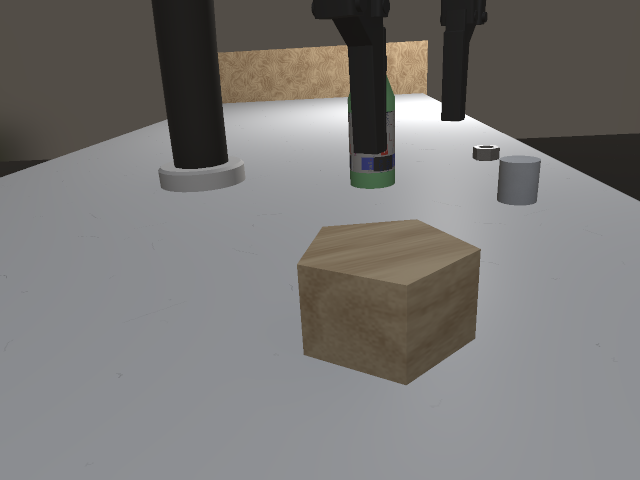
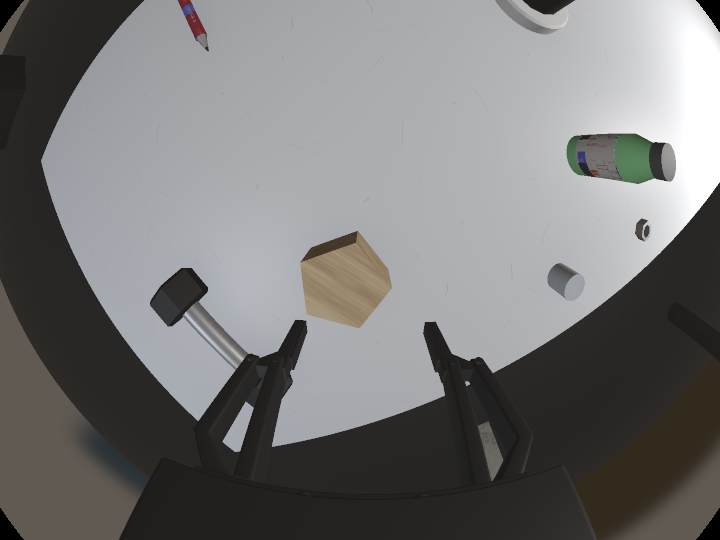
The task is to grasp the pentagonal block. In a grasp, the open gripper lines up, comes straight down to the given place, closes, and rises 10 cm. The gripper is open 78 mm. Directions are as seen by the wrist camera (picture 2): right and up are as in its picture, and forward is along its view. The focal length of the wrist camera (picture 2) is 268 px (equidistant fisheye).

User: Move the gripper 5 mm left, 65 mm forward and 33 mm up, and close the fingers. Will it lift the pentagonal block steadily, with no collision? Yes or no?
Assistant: No

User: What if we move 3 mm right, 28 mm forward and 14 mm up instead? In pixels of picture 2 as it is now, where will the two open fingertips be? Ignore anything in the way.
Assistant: (318, 301) and (420, 302)
